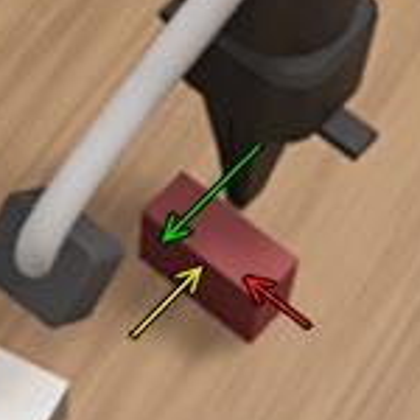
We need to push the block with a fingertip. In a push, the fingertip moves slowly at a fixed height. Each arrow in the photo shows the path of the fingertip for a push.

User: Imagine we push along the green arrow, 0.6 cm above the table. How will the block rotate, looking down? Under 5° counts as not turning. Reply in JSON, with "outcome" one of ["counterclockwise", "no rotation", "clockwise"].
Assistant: {"outcome": "counterclockwise"}
